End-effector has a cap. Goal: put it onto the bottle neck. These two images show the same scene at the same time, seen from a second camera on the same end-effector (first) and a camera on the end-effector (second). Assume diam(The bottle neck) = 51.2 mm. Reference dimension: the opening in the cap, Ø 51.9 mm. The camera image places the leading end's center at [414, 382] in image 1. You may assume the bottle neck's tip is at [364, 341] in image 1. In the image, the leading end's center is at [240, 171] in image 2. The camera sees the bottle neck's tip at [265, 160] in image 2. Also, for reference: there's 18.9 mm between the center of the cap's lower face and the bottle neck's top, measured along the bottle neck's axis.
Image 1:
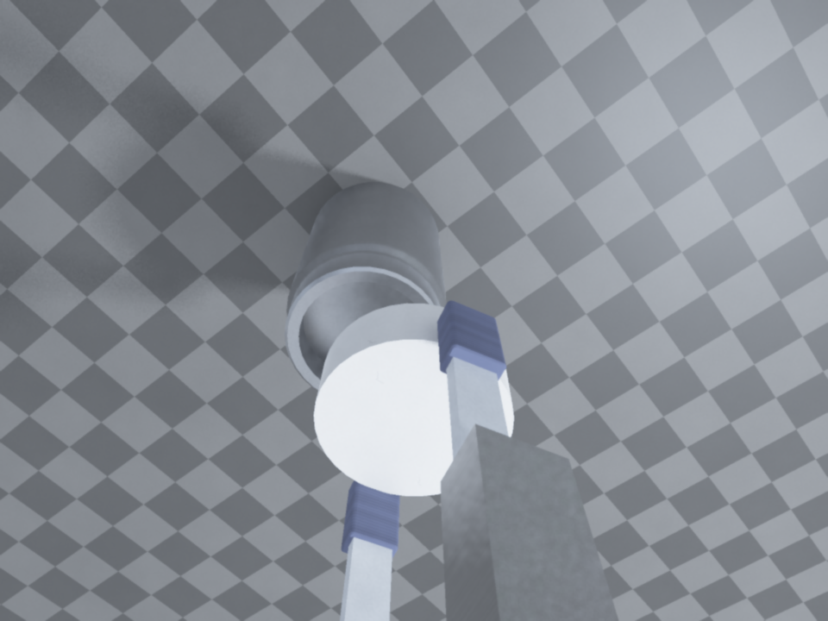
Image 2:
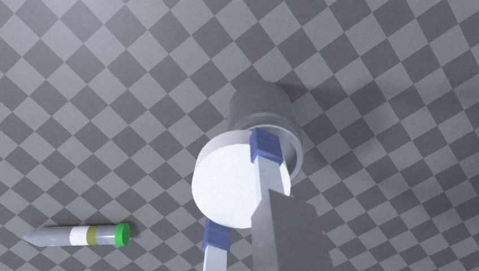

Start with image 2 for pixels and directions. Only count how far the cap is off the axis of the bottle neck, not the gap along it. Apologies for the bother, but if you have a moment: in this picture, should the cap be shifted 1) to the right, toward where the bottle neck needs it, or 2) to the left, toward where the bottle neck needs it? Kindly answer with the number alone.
1
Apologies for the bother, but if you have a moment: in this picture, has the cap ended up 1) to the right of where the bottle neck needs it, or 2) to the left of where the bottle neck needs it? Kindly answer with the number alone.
2
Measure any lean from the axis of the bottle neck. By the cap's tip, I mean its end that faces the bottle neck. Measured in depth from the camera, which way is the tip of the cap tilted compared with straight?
Away from the camera
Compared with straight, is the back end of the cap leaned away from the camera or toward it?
Toward the camera
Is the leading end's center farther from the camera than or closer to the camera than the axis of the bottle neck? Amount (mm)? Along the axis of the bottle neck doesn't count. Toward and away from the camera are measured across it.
Closer, 4 mm
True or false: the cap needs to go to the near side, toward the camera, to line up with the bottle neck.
False
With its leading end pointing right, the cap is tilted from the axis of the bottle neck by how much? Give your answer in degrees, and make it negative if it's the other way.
-1.5
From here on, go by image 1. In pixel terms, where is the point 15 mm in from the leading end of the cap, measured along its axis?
[413, 414]
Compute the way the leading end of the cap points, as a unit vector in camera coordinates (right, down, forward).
[0.01, -0.51, 0.86]
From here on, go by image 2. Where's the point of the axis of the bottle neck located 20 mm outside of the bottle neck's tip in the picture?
[267, 177]
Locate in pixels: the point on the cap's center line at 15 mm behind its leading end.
[241, 184]
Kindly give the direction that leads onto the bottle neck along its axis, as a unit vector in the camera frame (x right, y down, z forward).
[0.01, -0.45, 0.89]
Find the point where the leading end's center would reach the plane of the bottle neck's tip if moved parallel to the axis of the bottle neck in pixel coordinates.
[240, 155]
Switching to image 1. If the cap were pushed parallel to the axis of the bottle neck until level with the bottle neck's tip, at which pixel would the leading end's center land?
[414, 350]
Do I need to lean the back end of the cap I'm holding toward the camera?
Yes.
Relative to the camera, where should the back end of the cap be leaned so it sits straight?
Toward the camera
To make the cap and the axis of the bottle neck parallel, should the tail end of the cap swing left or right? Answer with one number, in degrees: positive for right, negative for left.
1.1
